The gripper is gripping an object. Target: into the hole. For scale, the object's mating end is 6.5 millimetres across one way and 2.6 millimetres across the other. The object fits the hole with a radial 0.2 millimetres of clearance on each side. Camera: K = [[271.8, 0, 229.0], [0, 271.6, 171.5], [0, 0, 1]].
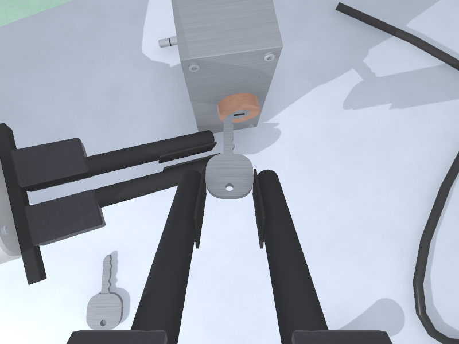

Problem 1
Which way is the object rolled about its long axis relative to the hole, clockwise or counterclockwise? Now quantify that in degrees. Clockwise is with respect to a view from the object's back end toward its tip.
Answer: Unclear from this view: probably between 27° clockwise and 14° counterclockwise. I'd look again from closer, or from another side.
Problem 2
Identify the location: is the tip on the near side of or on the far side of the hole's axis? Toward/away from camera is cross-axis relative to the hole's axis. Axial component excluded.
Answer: near side
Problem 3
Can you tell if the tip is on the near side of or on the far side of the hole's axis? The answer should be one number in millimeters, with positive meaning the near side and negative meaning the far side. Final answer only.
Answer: 12.6
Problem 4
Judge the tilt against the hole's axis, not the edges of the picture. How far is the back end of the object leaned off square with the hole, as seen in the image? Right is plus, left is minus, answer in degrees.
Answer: -8°
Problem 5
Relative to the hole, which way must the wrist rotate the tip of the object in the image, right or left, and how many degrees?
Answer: Left, 8 degrees
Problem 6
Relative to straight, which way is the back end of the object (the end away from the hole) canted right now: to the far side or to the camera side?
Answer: Camera side
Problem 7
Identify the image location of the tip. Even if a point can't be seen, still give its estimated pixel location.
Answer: (229, 115)
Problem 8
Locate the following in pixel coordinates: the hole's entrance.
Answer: (239, 114)
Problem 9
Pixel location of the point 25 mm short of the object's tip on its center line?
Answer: (229, 153)
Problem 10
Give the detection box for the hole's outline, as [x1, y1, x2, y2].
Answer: [233, 112, 244, 116]
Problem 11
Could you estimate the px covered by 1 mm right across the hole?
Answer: 1.6
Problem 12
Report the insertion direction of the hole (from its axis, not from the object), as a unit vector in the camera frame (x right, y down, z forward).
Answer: [-0.16, -0.97, 0.20]
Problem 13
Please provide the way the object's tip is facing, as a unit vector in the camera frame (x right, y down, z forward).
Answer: [0.00, -0.89, 0.46]
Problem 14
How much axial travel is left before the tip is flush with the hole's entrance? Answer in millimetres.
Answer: 5.1 mm
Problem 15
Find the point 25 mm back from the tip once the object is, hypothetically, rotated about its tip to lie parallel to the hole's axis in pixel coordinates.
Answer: (236, 157)
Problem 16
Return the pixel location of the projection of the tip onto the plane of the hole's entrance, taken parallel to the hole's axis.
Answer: (228, 107)
